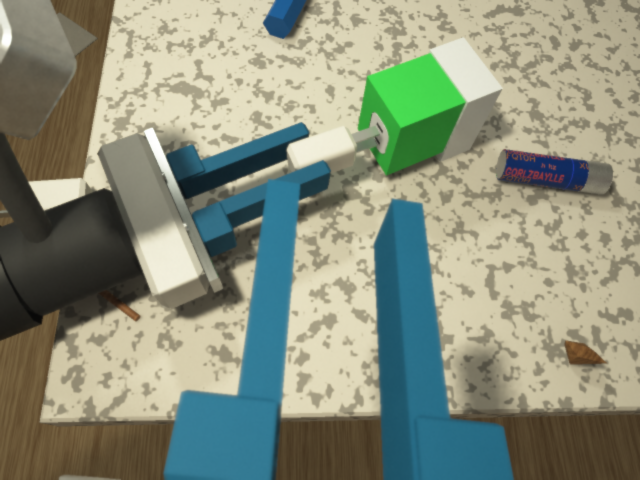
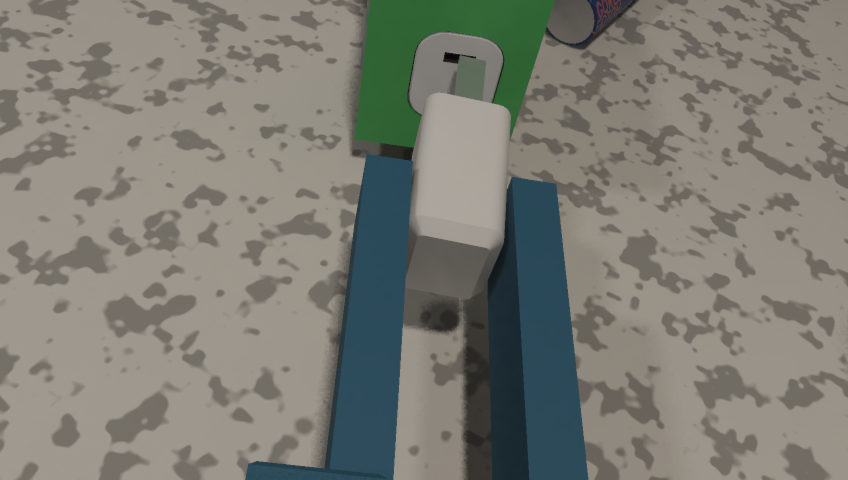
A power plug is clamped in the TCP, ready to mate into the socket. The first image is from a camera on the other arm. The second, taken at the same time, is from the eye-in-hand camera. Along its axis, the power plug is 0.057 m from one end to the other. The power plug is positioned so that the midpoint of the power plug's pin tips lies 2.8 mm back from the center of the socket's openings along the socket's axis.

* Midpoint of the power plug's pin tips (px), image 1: (376,135)
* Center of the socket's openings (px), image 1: (378,133)
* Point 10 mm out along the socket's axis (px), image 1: (364,139)
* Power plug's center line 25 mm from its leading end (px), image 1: (339,148)
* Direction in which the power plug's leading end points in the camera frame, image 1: [0.93, -0.35, 0.15]
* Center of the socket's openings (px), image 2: (454,80)
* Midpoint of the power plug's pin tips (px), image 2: (466,80)
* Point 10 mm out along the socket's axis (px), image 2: (454,106)
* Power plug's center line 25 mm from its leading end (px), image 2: (458,153)
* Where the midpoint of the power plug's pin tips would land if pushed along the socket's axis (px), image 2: (466,73)
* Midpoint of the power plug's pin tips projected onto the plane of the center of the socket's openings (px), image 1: (380,134)
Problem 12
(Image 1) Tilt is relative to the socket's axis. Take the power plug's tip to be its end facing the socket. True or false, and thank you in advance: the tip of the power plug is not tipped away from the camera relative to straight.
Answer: True
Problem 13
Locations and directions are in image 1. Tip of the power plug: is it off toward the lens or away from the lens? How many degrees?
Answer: Toward the lens, 4°
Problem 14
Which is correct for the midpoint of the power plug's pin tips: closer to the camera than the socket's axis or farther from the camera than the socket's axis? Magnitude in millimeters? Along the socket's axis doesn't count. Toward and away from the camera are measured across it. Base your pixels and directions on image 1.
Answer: 3 mm closer
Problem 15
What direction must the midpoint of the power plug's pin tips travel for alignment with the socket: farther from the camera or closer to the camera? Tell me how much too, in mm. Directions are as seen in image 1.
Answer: 3 mm farther
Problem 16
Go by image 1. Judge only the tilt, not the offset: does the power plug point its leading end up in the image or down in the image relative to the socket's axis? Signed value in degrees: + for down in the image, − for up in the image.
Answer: 2
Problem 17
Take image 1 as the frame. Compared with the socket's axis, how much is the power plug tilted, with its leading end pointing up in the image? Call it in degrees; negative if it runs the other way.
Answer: -2
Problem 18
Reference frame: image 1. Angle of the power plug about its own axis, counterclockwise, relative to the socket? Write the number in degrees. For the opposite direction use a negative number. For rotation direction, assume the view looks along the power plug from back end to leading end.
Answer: -2
